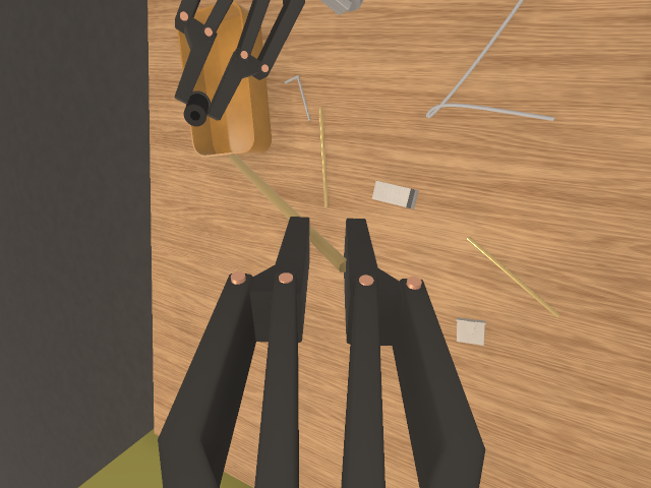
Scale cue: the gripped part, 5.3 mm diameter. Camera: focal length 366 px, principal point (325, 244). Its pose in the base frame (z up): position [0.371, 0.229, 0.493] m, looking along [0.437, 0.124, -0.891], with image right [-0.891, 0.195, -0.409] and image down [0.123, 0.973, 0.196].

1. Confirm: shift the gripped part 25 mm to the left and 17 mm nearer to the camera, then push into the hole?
No. Swing the gripped part's tail end 17° to the left and 5° further from the camera, pivoting on its leading end. Then make that move, and guide it straight in.
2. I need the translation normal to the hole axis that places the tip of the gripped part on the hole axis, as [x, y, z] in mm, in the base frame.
[8.5, -21.6, 19.5]
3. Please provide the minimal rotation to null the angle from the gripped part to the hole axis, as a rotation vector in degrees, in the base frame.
[6, 16, -6]
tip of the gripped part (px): (233, 157)
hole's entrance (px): (195, 115)
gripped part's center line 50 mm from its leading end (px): (262, 186)
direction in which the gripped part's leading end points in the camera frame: [-0.50, -0.49, 0.71]
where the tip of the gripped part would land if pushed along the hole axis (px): (232, 147)
